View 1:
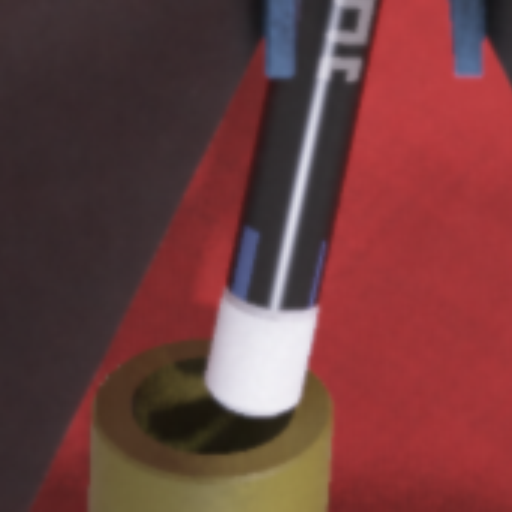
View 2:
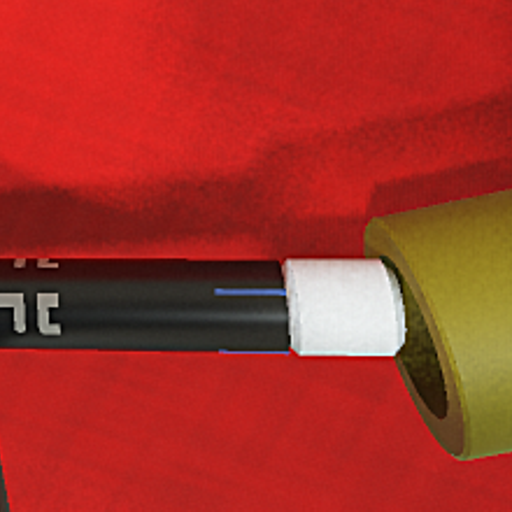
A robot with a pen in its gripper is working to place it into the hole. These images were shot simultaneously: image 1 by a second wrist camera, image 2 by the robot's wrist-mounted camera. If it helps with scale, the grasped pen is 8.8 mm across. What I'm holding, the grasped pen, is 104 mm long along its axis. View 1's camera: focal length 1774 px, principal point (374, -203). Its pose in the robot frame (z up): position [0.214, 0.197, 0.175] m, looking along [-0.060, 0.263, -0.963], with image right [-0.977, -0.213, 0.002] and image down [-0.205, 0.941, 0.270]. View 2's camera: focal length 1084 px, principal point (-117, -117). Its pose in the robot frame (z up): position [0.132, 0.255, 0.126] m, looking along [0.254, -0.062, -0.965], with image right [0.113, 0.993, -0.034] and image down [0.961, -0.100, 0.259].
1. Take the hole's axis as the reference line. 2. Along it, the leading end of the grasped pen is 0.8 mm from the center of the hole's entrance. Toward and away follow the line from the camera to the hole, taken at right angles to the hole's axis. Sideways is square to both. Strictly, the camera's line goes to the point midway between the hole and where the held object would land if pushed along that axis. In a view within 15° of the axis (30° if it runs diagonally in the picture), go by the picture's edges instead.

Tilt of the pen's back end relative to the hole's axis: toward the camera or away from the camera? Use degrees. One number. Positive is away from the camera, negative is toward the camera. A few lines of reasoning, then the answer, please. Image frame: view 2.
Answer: If it were straight, the pen would be seen about 77° from end-on
It's seen about 79° from end-on
Its back end leans 79 - 77 = 2° away from the camera, so its leading end points toward the camera
Answer: 2
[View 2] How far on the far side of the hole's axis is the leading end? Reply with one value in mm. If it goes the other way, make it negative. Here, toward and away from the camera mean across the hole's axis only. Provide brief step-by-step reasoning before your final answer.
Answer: View 2: leading end at (395, 307), hole at (410, 334)
View 1: leading end at (250, 397), hole at (213, 403)
Let g be the gap along the axis, d the offset away from view 2's camera, and s the offset downward in view 2
s ≈ -2.6 mm
In view 2 it looks 0.3 mm out along the axis: 0.97 g + 0.23 d = 0.3
In view 1 it looks 3.4 mm across the axis (right is positive): -0.6 d - 0.8 s = 3.4
Solving: g = 0.8 mm, d = -2.2 mm
Answer: -2.2
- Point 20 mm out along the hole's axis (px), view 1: (222, 207)
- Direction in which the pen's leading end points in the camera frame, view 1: [-0.20, 0.97, 0.12]
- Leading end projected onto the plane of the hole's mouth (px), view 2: (404, 305)
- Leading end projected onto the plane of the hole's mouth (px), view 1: (250, 405)
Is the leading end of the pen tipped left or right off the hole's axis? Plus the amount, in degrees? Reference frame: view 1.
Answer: Left, 8°
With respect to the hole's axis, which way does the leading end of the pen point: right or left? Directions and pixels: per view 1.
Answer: Left
